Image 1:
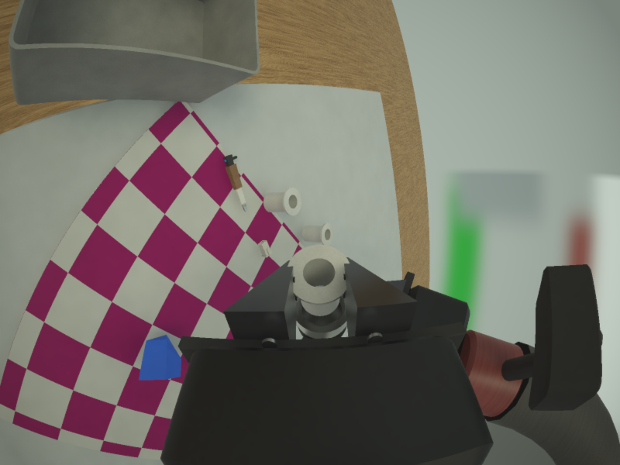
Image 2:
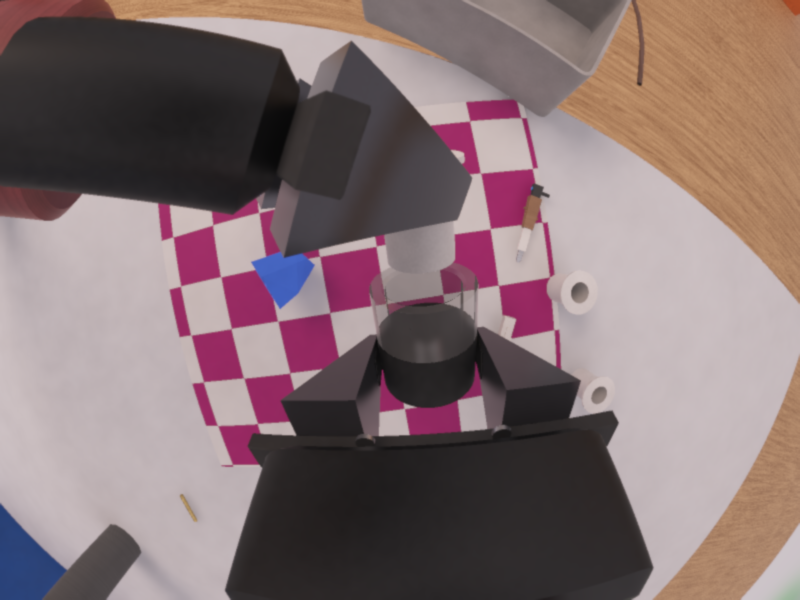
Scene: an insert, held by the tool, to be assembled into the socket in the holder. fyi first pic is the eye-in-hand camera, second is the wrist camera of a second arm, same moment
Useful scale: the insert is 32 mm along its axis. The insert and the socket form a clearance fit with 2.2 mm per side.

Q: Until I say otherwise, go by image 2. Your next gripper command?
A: It's lined up and straight, so push it straight in.

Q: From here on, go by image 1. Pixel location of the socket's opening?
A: [321, 302]

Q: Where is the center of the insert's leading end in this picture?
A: [320, 297]

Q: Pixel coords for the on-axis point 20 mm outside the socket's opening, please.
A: [321, 290]

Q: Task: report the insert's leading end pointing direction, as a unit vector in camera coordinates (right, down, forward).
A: [0.05, 0.56, 0.83]

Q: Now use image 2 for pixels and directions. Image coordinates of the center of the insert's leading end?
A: [421, 257]

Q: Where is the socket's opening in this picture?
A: [423, 283]

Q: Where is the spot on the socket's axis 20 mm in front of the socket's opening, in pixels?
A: [418, 224]

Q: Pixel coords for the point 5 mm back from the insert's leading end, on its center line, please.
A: [420, 243]

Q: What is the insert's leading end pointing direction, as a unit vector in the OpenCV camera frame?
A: [0.10, 0.85, 0.52]

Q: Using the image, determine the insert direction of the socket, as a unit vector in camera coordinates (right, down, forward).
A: [0.10, 0.85, 0.52]

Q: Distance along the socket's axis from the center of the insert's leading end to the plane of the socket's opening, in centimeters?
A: 0.9 cm

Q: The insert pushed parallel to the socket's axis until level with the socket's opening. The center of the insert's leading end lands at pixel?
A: [423, 281]

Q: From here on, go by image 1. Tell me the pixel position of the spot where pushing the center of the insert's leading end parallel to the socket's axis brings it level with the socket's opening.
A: [320, 302]

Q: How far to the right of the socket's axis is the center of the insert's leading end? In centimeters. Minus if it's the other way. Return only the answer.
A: -0.1

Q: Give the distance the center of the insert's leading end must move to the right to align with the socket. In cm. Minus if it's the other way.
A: 0.1
